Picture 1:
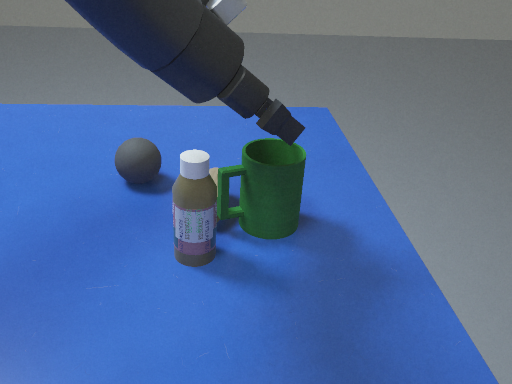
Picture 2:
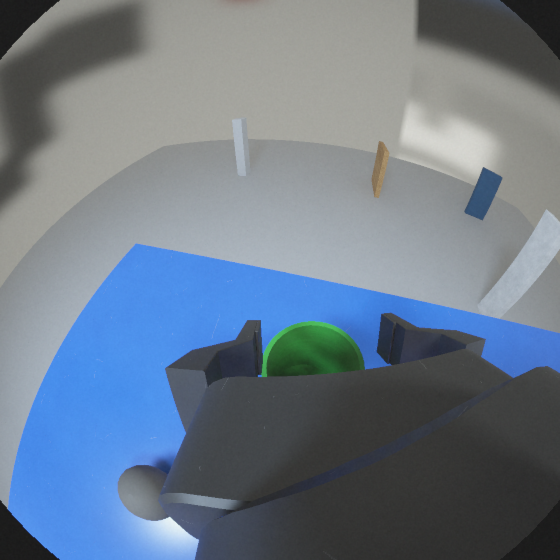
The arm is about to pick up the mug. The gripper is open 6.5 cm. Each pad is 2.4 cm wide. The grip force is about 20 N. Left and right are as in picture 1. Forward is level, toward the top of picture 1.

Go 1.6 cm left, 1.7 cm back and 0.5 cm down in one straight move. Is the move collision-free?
Yes.
